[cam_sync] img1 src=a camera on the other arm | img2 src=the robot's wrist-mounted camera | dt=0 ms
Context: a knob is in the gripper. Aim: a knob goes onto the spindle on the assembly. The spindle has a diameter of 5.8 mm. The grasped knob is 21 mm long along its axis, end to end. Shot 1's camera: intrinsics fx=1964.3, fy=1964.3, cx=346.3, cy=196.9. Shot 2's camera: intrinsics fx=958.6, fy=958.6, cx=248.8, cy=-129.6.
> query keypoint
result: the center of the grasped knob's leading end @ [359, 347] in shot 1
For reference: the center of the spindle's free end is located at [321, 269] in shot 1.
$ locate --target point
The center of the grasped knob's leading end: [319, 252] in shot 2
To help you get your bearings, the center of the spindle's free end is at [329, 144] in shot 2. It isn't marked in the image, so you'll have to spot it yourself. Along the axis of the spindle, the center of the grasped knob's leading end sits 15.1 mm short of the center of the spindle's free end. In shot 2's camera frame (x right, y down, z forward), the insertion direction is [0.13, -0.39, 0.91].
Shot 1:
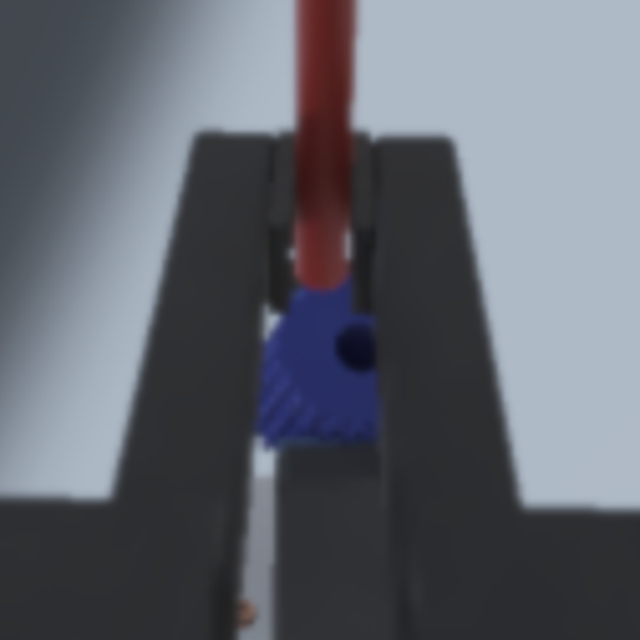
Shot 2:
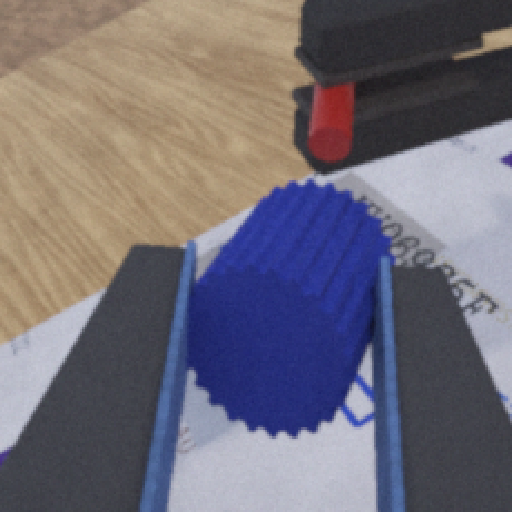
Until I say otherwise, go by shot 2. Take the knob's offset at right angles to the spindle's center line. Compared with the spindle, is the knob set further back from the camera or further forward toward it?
Further back

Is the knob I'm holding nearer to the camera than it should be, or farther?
It's farther than it should be.

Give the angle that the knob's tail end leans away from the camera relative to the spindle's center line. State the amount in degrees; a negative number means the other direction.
-13

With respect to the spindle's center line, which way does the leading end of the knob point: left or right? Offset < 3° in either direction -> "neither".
Right
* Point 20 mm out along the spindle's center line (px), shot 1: [319, 370]
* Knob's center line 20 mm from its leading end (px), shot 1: [319, 399]
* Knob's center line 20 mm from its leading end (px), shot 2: [263, 349]
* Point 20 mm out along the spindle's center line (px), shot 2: [319, 254]
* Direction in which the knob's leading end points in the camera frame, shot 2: [0.36, -0.14, 0.92]
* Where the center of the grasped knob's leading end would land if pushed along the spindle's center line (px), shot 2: [327, 171]
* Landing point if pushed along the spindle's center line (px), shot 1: [363, 269]
